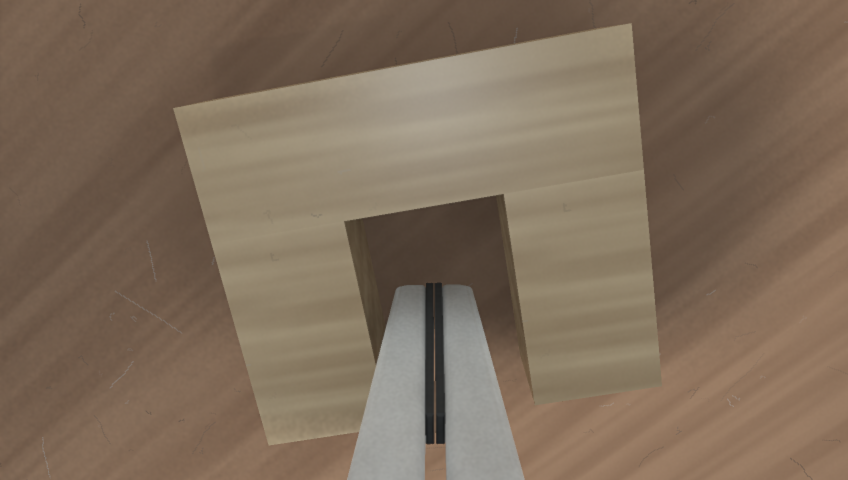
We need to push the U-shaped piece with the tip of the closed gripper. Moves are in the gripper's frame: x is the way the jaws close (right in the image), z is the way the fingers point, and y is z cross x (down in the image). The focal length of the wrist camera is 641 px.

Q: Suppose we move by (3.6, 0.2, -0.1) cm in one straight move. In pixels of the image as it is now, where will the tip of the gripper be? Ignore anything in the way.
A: (595, 302)

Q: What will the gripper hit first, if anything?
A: The U-shaped piece

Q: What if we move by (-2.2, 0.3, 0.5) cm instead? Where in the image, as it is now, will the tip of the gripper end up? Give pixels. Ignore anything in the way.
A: (340, 295)

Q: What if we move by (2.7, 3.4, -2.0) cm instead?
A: (551, 465)
